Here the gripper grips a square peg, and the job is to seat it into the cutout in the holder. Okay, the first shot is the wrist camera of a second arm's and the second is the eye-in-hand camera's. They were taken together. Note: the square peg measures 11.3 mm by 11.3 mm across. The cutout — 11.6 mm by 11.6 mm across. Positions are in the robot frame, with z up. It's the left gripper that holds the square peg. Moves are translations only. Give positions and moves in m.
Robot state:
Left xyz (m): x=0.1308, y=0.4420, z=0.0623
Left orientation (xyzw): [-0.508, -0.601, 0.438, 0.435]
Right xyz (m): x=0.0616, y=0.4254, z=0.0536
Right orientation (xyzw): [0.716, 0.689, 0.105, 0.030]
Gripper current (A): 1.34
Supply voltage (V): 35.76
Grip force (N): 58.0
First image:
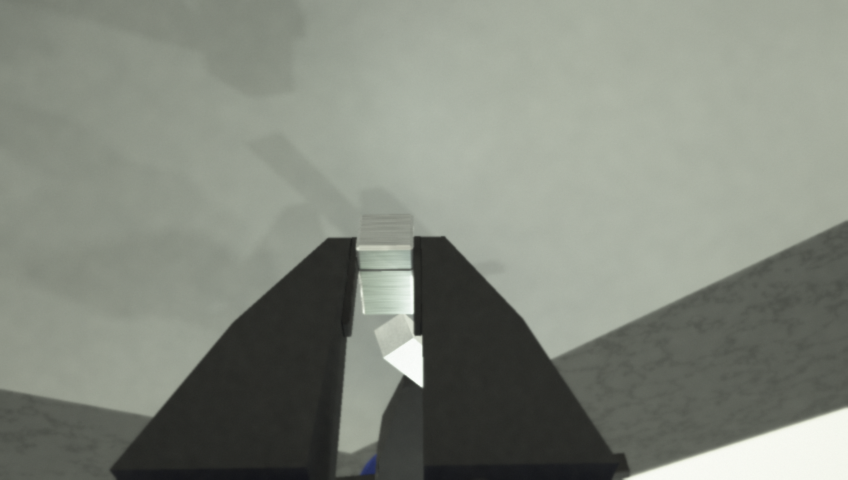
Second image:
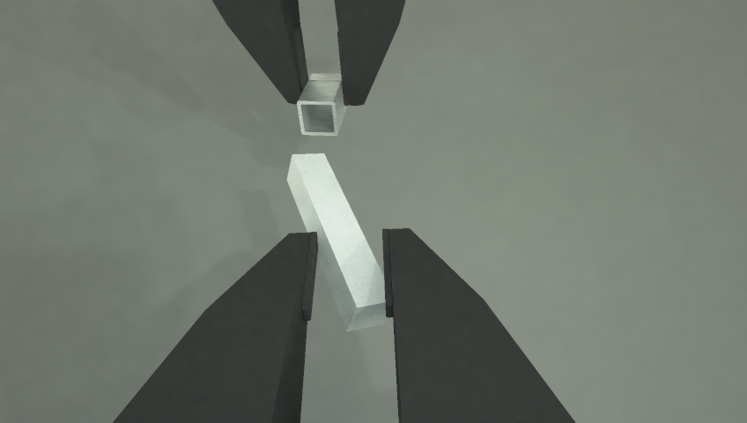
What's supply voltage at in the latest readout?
35.76 V
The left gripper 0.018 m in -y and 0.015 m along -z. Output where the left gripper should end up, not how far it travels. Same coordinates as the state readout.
x=0.1308, y=0.4240, z=0.0473
